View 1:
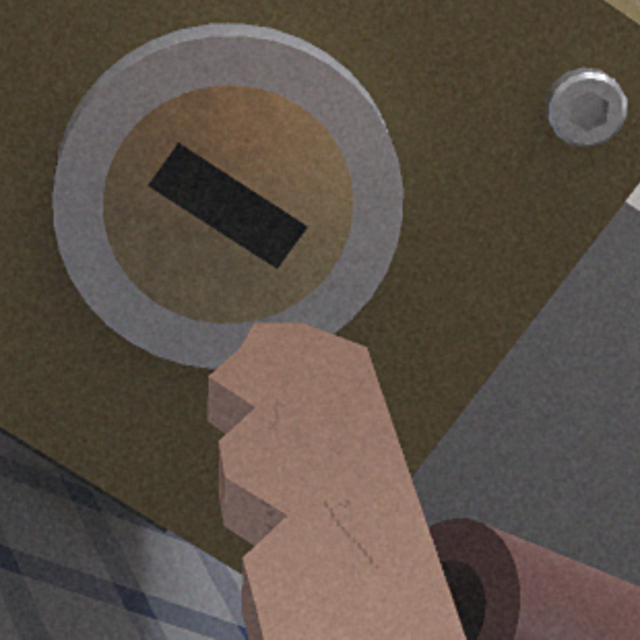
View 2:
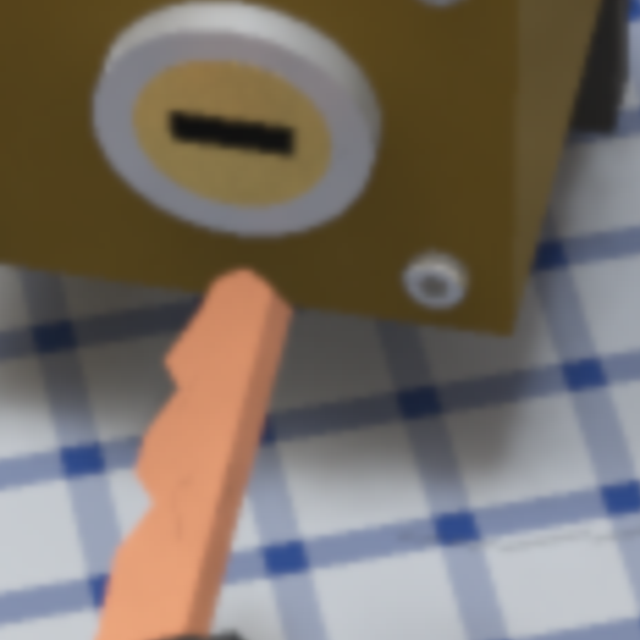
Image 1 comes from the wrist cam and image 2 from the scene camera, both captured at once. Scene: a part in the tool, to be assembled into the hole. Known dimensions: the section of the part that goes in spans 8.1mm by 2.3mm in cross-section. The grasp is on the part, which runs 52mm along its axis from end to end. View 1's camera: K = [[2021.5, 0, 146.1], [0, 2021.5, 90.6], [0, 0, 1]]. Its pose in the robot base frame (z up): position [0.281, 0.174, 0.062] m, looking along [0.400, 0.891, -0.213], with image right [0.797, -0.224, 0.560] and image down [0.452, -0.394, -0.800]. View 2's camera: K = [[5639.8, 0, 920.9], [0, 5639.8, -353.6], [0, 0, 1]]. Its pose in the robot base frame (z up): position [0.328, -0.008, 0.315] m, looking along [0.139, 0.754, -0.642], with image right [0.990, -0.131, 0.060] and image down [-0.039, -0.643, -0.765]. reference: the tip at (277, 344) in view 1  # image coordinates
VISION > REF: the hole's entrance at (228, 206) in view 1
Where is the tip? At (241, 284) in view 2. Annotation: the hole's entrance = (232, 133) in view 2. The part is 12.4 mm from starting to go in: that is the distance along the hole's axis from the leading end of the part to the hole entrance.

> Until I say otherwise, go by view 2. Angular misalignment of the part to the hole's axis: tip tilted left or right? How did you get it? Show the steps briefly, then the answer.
Tip at (241, 284)
30 mm back along its center line: (151, 625)
If it were straight, that would be at (135, 622)
The difference has a component of 16.2 px right
At about 15.74 px/mm, that's 16.2 / 15.74 = 1.0 mm
Its rear end leans asin(1.0 / 30) = 2° that way, so its tip points left
Answer: Left
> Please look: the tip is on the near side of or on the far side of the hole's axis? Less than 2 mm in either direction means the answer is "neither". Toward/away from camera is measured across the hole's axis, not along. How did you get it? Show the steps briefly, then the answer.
View 2: tip at (241, 284), hole at (232, 133)
View 1: tip at (277, 344), hole at (228, 206)
Let g be the gap along the axis, d the offset away from view 2's camera, and s the offset to the right in view 2
s ≈ 3.7 mm
In view 2 it looks 9.5 mm out along the axis: 0.73 g + 0.69 d = 9.5
In view 1 it looks 1.5 mm across the axis (right is positive): -0.83 d + 0.56 s = 1.5
Solving: g = 12.4 mm, d = 0.7 mm
Answer: neither
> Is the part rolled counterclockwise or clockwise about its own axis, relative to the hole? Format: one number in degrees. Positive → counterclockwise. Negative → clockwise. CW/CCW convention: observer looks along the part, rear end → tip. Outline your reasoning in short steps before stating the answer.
Across its tip, its midline runs from (226, 289) to (255, 279)
Matched to the hole, that would run from (223, 282) to (259, 286)
So it's rolled about 33° counterclockwise
Answer: 33
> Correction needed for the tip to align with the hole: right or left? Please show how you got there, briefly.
Tip at (241, 284), hole at (232, 133)
Gap along the axis ≈ 12.4 mm
Pushed straight in, it lands at (281, 156)
Its miss has a component of 53.8 px right
Scale that way ≈ 14.46 px/mm
Offset = 53.8 / 14.46 = 3.7 mm
Answer: Left
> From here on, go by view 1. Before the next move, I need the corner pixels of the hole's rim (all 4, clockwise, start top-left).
(178, 141), (308, 226), (277, 269), (147, 185)
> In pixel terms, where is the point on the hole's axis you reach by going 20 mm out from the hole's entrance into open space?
(247, 341)
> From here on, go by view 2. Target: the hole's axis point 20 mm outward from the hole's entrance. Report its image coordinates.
(164, 342)
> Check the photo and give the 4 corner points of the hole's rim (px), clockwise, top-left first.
(169, 108), (295, 126), (295, 158), (170, 140)
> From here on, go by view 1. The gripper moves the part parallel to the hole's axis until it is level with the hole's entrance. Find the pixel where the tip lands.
(262, 260)
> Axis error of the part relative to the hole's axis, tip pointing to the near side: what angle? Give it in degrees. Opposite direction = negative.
1
